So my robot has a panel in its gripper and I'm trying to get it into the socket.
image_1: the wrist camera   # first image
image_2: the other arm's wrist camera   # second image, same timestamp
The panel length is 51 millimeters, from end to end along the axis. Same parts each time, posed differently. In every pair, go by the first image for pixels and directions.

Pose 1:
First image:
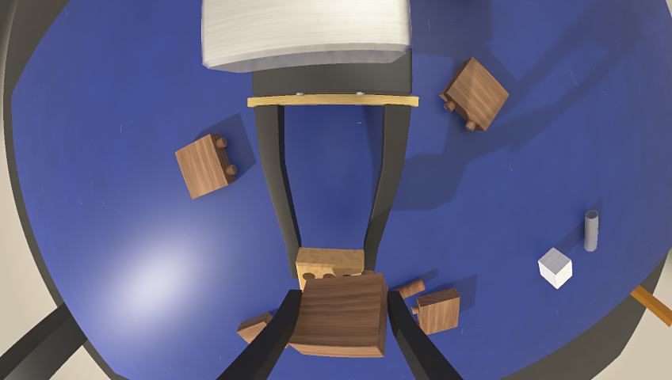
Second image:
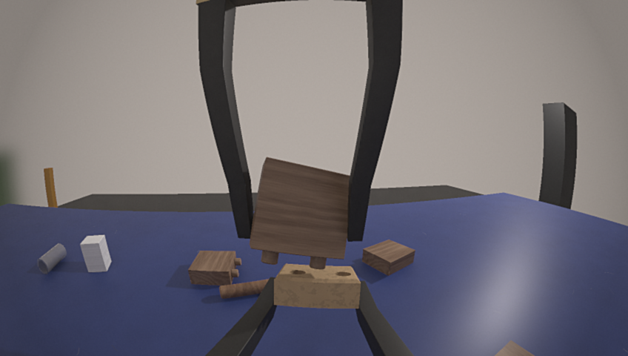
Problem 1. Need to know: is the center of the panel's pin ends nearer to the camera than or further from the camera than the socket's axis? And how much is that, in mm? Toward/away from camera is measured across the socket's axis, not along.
Nearer, 12.5 mm

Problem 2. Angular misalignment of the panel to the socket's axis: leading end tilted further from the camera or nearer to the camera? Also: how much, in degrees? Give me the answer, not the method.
Nearer, 6°

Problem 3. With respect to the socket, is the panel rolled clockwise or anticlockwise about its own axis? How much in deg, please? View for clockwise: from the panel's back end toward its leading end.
Anticlockwise, 19°

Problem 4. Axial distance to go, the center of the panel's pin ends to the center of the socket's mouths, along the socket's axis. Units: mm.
6.5 mm

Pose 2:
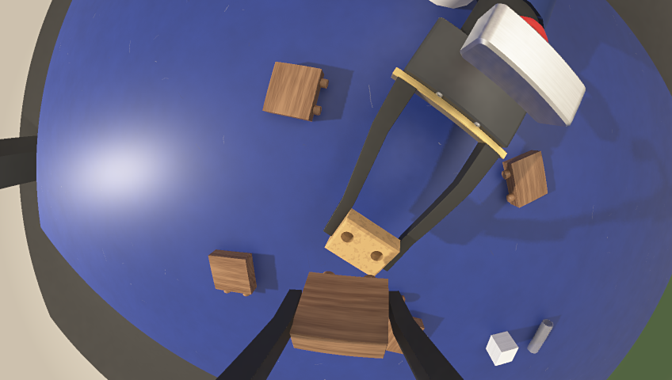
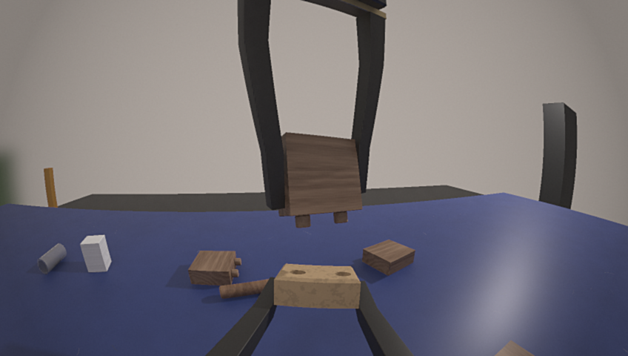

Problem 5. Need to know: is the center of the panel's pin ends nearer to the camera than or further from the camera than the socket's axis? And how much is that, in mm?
Further, 5.5 mm

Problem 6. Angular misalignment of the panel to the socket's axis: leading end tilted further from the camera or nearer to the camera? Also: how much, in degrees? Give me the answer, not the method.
Nearer, 2°

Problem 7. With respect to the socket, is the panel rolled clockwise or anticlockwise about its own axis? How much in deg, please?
Anticlockwise, 31°

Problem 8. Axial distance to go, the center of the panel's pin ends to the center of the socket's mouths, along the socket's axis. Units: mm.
27.6 mm

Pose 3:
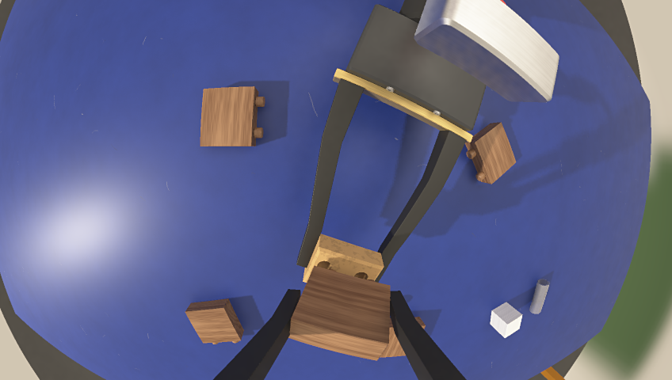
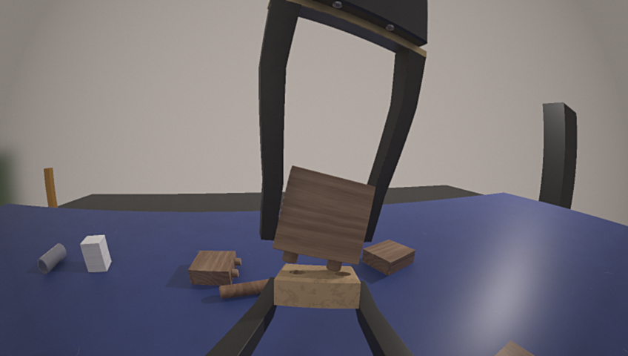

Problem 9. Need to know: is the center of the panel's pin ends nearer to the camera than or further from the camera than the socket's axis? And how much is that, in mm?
Further, 2.3 mm

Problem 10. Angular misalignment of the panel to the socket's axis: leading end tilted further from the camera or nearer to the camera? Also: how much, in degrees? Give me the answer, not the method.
Further, 4°

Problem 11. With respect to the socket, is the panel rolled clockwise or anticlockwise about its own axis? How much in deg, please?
Anticlockwise, 10°

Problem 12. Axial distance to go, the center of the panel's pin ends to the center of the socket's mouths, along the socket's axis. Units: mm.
4.3 mm

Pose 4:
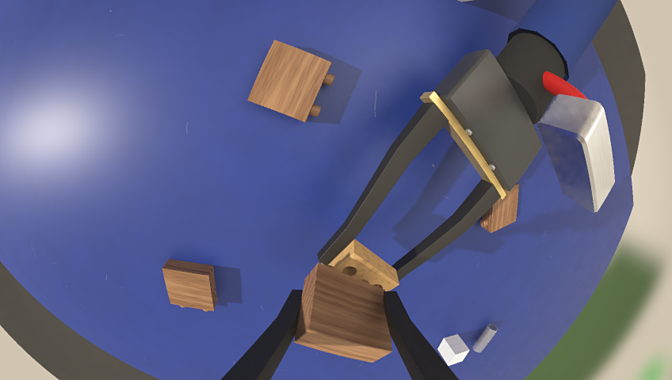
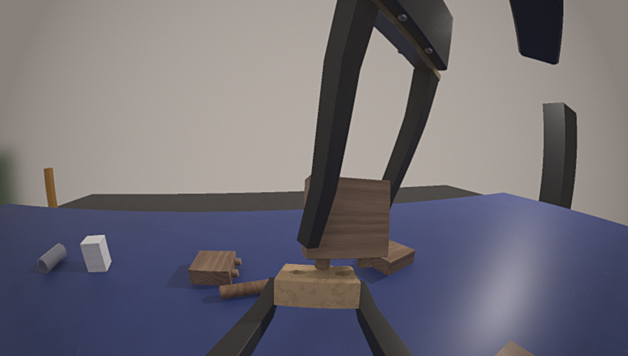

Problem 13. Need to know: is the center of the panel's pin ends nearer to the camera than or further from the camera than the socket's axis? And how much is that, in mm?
Nearer, 8.1 mm

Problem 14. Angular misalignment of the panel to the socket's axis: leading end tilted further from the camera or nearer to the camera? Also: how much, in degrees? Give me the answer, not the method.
Nearer, 1°

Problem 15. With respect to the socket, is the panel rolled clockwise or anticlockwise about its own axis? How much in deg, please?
Anticlockwise, 13°

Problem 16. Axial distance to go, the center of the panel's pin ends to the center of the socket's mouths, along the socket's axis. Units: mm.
3.0 mm

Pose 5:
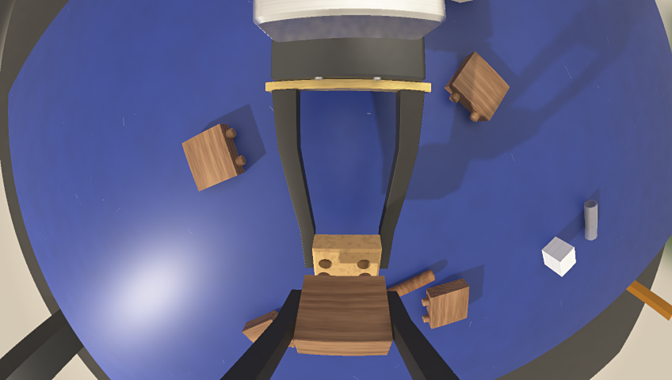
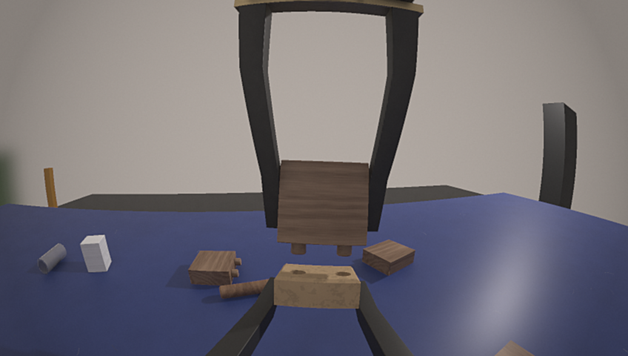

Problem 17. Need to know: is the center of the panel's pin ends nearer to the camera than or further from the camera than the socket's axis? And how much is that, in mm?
0.0 mm

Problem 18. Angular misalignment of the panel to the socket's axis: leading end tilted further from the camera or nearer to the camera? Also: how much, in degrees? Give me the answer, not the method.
0°

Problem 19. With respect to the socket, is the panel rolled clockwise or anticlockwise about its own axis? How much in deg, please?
0°

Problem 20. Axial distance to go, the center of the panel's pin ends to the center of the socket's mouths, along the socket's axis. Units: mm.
11.0 mm

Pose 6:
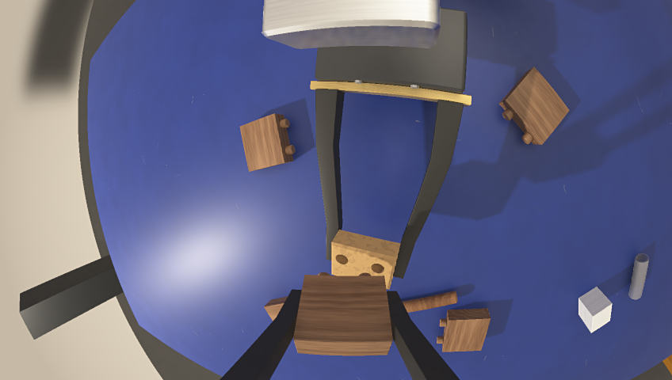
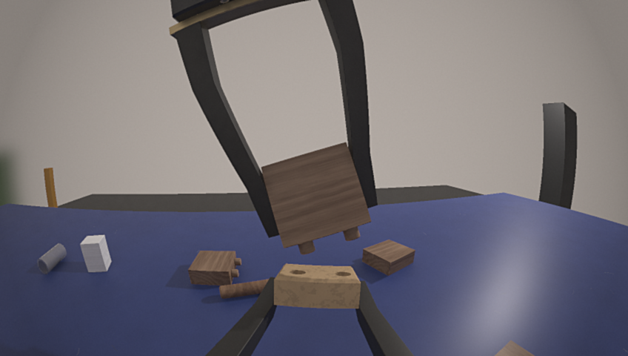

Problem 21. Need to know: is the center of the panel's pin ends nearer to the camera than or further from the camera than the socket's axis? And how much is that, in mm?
Nearer, 1.3 mm

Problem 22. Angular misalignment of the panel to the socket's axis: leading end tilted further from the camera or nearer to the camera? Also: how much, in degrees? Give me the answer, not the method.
Further, 5°

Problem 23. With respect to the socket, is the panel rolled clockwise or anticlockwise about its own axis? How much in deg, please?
Anticlockwise, 1°

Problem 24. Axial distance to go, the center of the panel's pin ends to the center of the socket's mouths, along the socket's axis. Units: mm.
16.6 mm
